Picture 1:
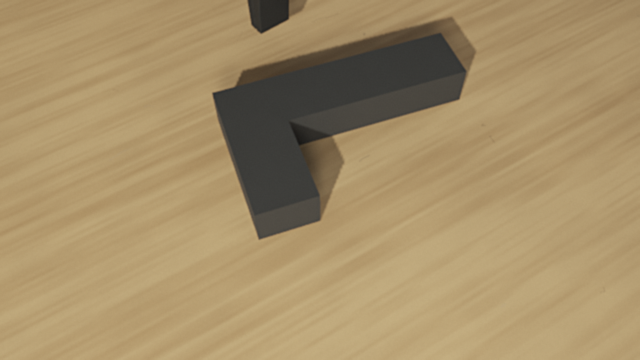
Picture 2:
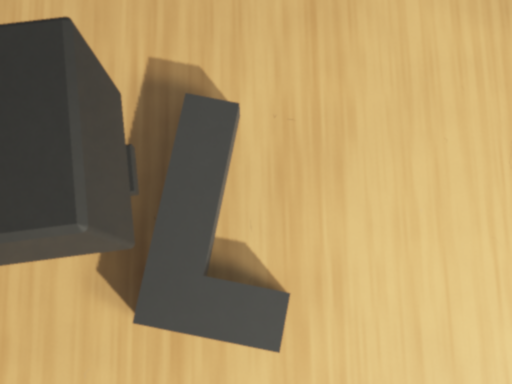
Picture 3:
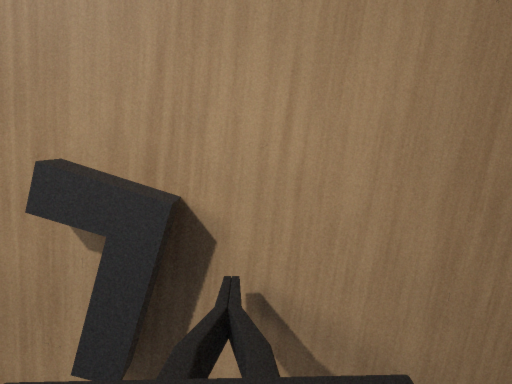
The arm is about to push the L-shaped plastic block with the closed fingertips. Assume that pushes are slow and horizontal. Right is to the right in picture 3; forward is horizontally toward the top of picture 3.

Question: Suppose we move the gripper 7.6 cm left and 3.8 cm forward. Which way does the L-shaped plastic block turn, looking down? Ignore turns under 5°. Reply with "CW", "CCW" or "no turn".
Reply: CCW

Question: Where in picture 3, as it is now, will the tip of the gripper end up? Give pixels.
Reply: (91, 228)

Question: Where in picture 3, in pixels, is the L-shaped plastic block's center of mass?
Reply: (115, 262)

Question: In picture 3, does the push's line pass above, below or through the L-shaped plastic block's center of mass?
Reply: Above it
